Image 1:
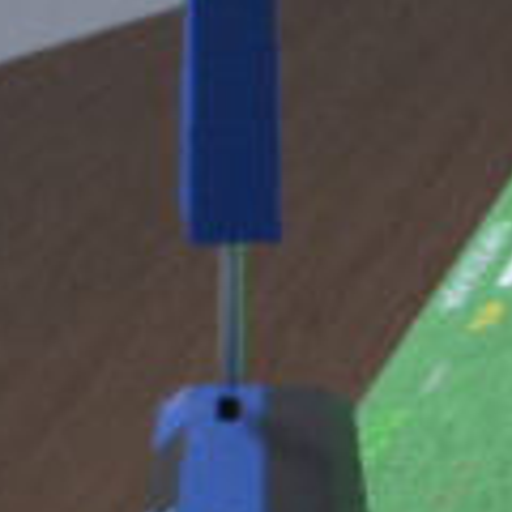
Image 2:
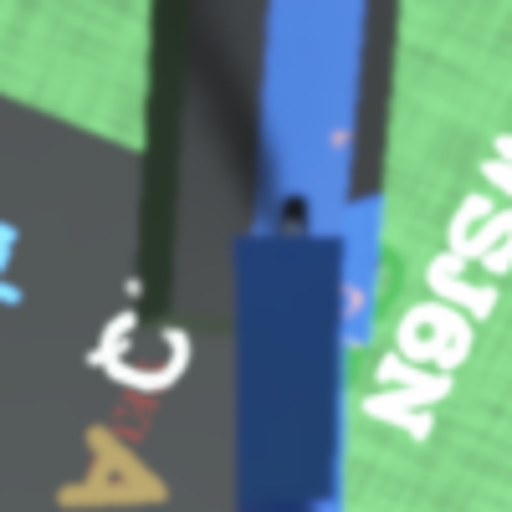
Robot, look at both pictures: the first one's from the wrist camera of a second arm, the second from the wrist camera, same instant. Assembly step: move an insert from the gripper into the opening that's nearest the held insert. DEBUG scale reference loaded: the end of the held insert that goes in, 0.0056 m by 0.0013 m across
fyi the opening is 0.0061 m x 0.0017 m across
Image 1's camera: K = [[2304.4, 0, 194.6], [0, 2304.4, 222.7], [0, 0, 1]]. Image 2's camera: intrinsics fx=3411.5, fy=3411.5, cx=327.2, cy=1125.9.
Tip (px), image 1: [228, 381]
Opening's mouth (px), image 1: [228, 408]
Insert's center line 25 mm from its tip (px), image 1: [228, 34]
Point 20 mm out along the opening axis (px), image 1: [227, 134]
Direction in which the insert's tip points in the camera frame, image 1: [0.01, 0.97, 0.24]
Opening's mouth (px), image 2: [293, 241]
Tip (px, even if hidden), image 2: [291, 256]
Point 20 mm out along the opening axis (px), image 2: [290, 388]
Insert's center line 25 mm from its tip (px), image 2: [288, 449]
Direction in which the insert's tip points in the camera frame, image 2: [0.00, -0.62, 0.79]
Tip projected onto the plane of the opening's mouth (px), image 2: [292, 242]
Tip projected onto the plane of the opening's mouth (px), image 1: [229, 407]
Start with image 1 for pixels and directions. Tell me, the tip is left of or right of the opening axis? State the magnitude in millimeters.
0 mm
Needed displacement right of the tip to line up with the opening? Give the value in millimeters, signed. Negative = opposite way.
0
